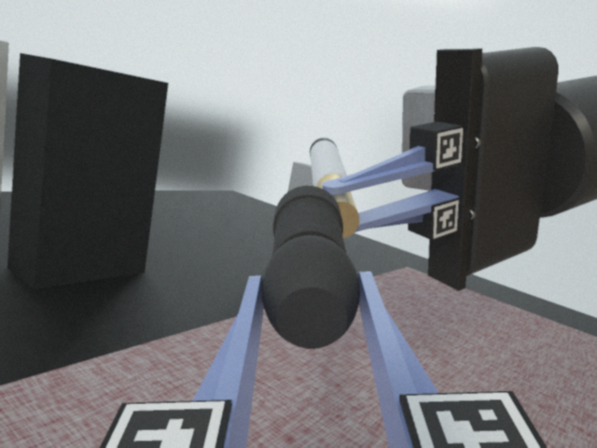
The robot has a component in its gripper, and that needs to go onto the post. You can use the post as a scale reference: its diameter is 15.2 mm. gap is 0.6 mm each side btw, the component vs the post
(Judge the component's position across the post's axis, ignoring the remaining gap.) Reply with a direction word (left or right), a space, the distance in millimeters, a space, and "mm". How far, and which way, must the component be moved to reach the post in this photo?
right 12 mm

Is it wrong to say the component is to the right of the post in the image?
Yes

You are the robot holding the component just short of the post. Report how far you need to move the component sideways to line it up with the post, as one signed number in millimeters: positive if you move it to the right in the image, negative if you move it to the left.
+12 mm

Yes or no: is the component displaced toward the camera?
Yes

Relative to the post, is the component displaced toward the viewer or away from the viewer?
Toward the viewer
